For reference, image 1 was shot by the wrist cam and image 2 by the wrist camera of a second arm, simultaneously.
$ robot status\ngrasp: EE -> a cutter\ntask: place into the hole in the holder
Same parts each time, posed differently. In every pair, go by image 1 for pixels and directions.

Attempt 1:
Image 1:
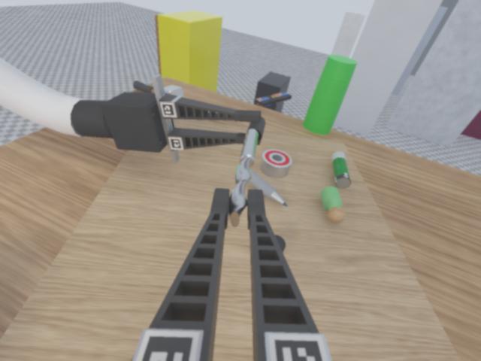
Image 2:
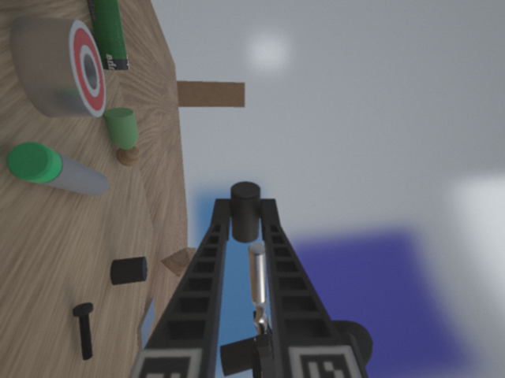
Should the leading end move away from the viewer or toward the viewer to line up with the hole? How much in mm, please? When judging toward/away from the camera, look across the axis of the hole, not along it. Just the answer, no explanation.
7.1 mm away

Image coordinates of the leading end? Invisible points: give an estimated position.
[252, 134]

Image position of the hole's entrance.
[254, 136]

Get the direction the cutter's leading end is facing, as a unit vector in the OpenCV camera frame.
[0.12, -0.55, 0.83]

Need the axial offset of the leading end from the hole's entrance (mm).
11.6

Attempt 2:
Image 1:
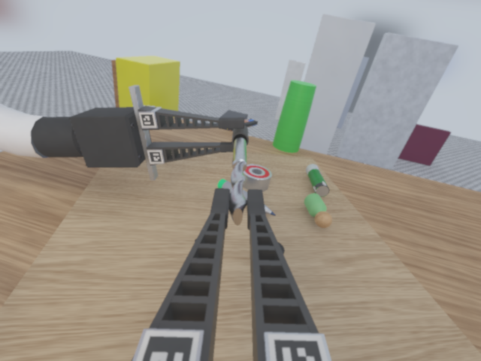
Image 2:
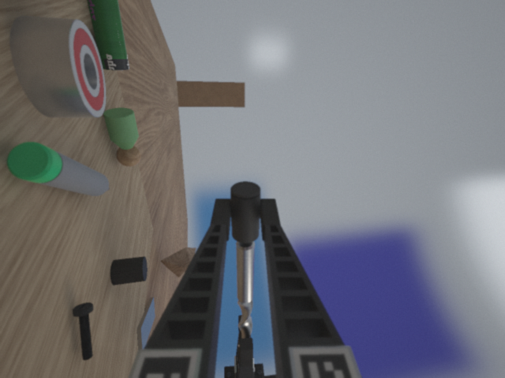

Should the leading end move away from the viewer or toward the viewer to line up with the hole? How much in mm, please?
0.0 mm

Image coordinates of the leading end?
[240, 143]

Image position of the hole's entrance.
[240, 140]

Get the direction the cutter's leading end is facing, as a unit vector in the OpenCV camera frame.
[0.01, -0.47, 0.88]

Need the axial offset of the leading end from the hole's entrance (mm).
7.1

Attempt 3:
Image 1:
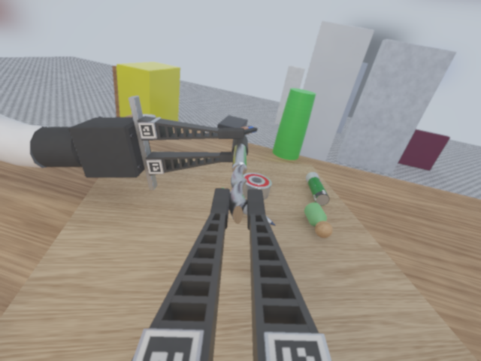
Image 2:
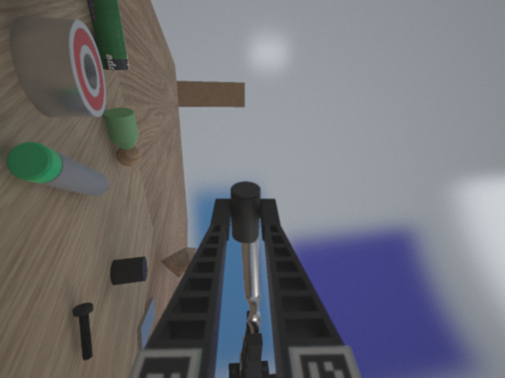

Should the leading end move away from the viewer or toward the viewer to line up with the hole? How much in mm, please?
2.9 mm away

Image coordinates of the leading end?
[240, 149]

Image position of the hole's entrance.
[239, 151]

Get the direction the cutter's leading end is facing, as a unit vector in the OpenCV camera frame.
[0.01, -0.42, 0.91]

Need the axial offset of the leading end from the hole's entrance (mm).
1.5

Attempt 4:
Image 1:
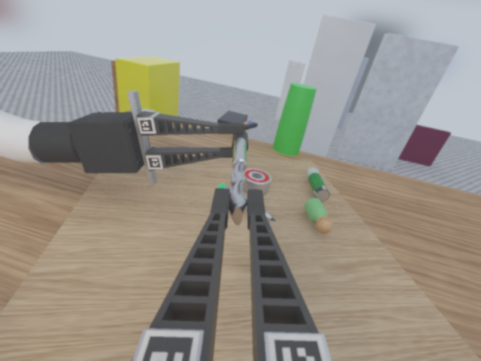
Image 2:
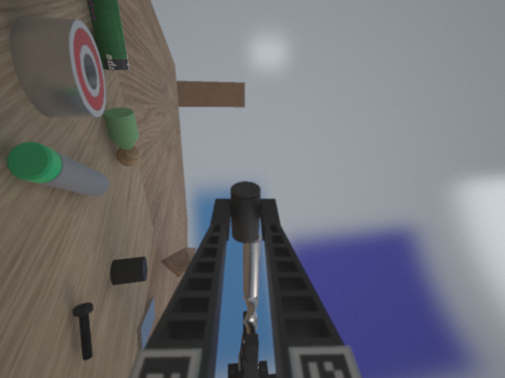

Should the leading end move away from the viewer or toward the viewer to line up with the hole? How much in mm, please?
4.3 mm away

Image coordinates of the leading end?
[240, 143]

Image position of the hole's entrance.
[239, 146]

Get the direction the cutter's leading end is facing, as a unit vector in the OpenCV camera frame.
[0.01, -0.47, 0.88]

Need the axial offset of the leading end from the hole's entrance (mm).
1.9

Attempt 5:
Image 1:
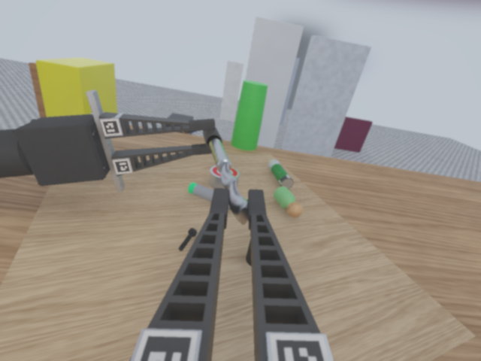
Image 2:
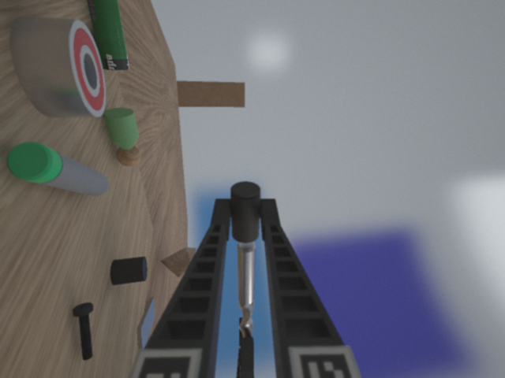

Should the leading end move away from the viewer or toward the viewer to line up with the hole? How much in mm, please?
0.6 mm away

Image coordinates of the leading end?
[215, 144]

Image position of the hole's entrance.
[214, 142]

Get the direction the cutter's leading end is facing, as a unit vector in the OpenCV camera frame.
[-0.22, -0.46, 0.86]

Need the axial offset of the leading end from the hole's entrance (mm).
9.1

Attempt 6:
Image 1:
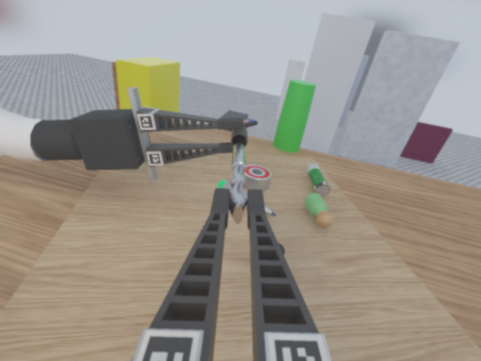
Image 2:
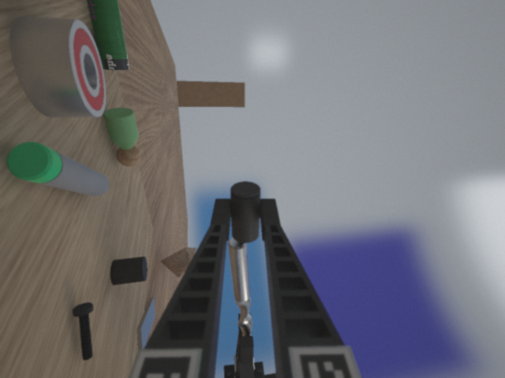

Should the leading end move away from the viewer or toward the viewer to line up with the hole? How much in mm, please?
5.2 mm toward

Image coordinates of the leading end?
[239, 148]

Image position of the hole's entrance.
[239, 141]

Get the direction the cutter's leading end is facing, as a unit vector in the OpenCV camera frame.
[0.00, -0.42, 0.91]

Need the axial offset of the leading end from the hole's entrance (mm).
6.1
